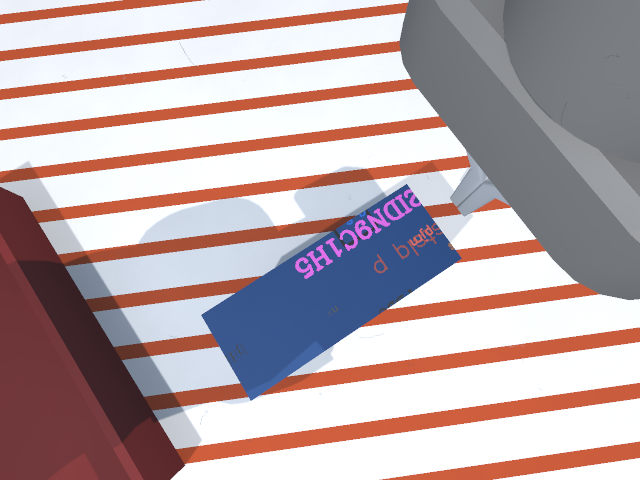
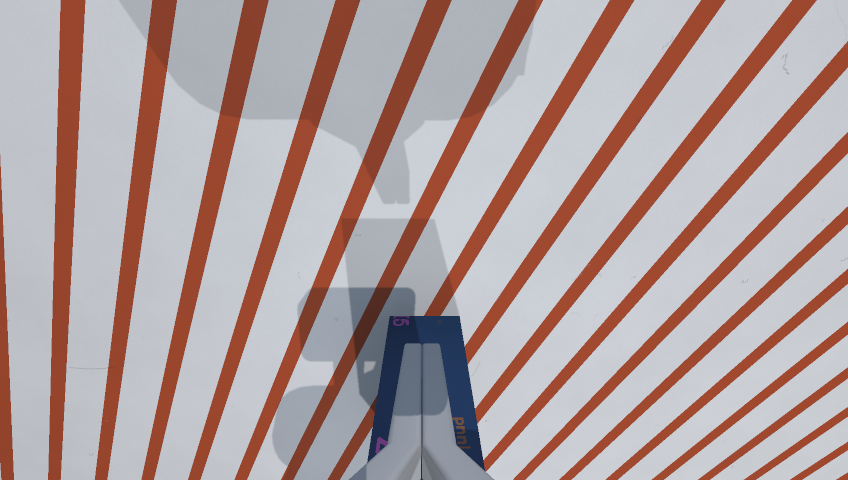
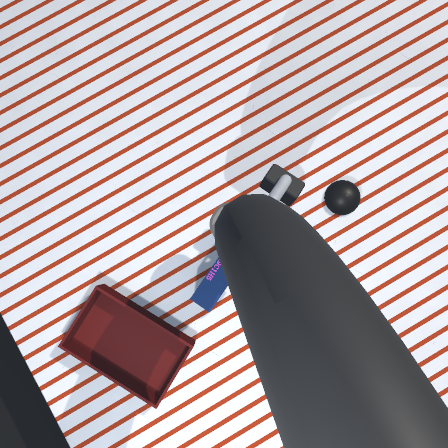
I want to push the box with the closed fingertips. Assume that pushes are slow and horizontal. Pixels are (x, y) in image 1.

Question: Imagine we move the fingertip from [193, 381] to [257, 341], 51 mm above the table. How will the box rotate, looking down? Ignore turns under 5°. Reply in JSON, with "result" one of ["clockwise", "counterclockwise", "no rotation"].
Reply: {"result": "no rotation"}
